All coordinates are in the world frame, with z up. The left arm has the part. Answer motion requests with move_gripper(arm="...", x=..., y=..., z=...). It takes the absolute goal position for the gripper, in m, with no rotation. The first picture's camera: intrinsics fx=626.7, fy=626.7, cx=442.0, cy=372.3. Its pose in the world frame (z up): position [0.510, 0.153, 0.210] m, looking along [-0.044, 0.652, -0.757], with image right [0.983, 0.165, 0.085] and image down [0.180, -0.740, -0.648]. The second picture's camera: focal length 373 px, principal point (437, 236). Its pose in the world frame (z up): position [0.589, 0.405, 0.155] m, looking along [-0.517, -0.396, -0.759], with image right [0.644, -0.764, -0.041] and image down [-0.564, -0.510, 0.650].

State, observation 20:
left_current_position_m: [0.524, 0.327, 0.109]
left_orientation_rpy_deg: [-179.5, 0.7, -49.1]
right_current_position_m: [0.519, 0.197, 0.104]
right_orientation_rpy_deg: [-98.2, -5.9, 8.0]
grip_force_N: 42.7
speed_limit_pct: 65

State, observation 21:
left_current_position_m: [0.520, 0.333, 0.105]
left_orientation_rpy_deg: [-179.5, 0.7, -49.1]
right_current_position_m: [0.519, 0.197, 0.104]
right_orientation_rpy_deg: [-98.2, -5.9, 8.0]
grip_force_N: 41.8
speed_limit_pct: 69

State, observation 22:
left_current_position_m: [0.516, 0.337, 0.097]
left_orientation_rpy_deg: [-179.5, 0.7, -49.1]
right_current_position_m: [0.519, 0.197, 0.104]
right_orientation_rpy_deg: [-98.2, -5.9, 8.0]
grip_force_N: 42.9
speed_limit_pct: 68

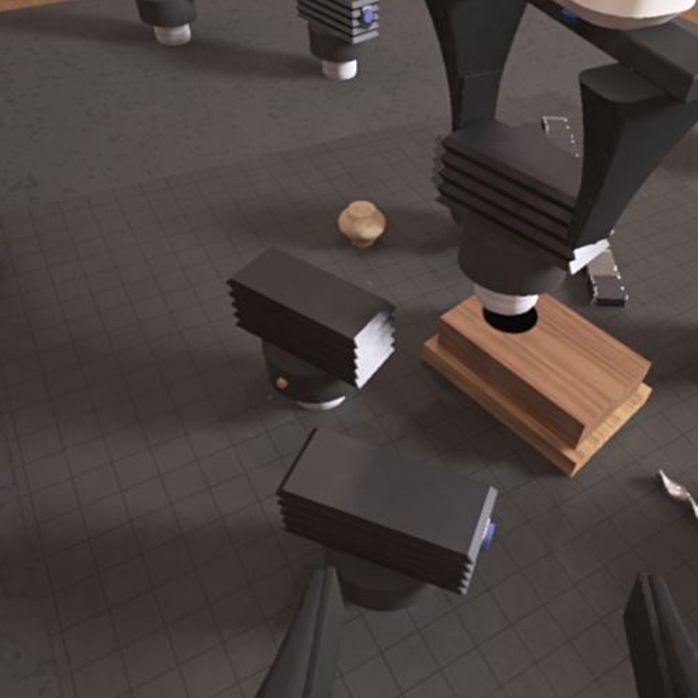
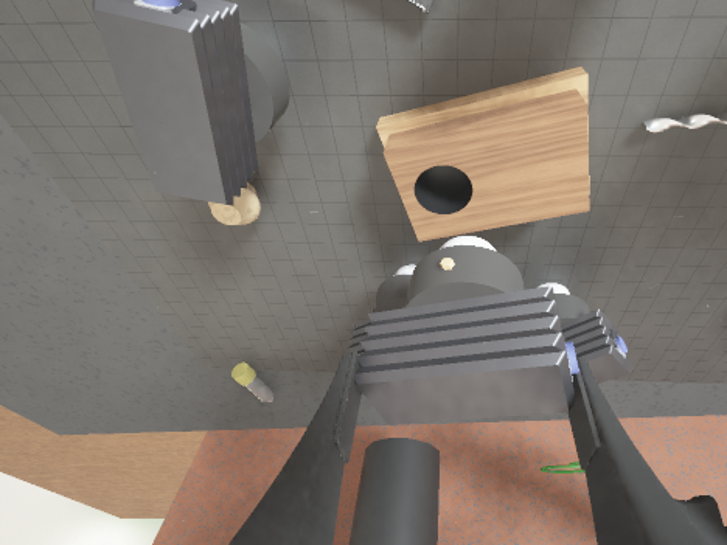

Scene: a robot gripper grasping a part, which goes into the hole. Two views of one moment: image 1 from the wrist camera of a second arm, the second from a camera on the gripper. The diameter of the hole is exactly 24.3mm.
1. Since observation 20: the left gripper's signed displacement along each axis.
[-0.008, 0.010, -0.012]
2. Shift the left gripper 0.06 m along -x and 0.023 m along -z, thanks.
move_gripper(arm="left", x=0.456, y=0.337, z=0.074)
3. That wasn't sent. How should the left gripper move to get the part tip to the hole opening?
move_gripper(arm="left", x=0.521, y=0.354, z=0.072)
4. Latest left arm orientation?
[-179.5, 0.7, -49.1]
